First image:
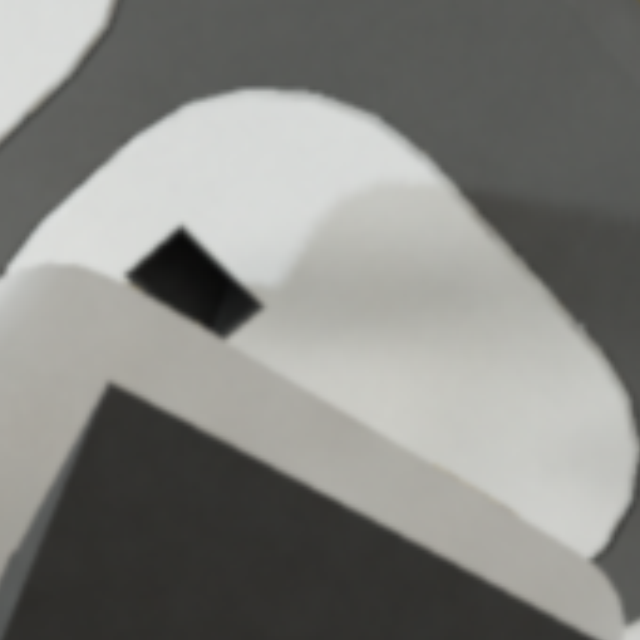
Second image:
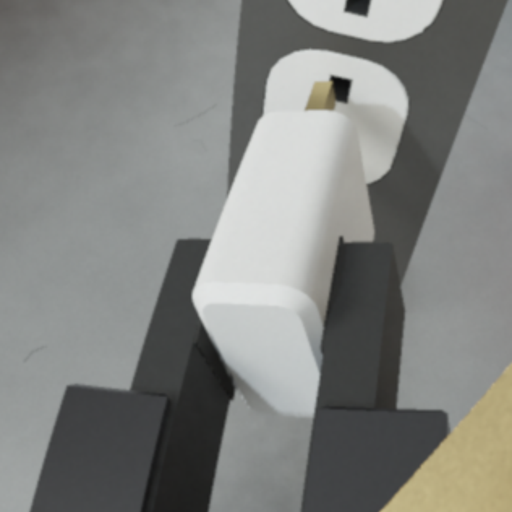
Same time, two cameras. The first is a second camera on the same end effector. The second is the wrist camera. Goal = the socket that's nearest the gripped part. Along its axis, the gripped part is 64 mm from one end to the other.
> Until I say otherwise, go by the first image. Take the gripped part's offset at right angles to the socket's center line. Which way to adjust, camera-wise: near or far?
Far.
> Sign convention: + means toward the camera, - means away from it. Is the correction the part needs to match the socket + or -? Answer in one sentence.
The correction is -.
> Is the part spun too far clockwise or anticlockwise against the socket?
anticlockwise
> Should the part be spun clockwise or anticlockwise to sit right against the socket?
clockwise
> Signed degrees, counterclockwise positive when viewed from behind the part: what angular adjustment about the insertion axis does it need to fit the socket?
-18
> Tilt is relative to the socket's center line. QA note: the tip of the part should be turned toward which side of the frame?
Left
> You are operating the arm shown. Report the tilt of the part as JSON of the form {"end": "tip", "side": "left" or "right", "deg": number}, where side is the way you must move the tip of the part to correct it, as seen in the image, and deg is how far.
{"end": "tip", "side": "left", "deg": 5}
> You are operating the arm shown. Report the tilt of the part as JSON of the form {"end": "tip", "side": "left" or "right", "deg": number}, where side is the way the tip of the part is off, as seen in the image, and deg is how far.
{"end": "tip", "side": "right", "deg": 5}
